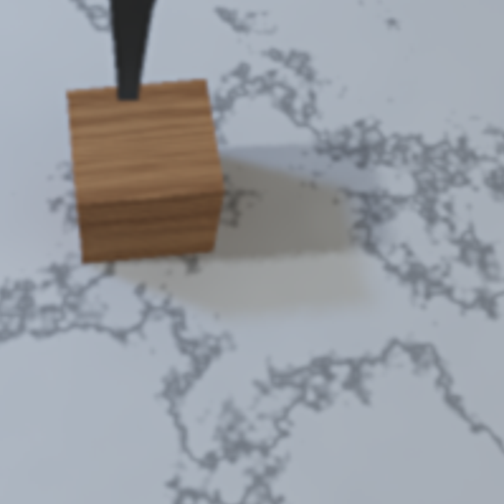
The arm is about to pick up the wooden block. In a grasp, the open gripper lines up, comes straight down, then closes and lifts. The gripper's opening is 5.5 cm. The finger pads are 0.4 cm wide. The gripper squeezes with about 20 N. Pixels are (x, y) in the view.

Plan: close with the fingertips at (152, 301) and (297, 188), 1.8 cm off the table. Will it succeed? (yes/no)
no
